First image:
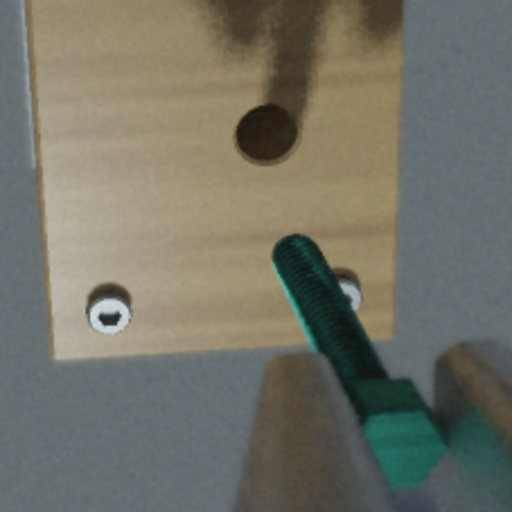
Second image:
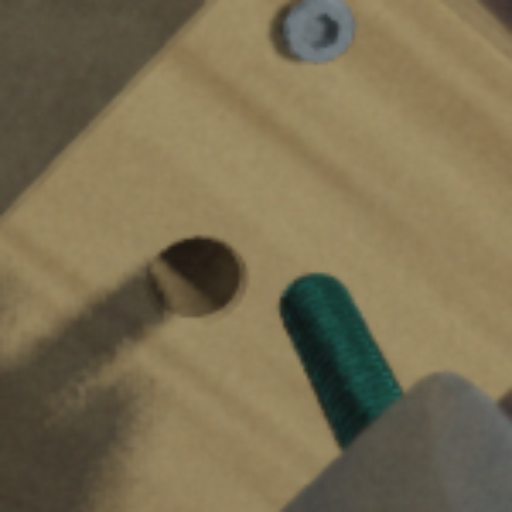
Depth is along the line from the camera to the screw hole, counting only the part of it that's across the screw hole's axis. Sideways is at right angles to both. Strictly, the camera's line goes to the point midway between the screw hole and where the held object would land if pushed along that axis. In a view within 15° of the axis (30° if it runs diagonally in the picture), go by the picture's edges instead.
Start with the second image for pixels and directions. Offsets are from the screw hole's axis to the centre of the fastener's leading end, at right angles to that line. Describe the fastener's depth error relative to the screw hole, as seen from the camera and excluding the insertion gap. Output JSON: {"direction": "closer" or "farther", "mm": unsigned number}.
{"direction": "closer", "mm": 2.4}
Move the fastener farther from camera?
Yes
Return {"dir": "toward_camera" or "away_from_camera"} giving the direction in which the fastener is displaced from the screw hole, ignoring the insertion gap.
{"dir": "toward_camera"}
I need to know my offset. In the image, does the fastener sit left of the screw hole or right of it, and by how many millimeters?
Right of it, 5.5 mm
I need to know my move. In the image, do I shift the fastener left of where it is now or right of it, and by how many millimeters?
Left of it, 5.5 mm
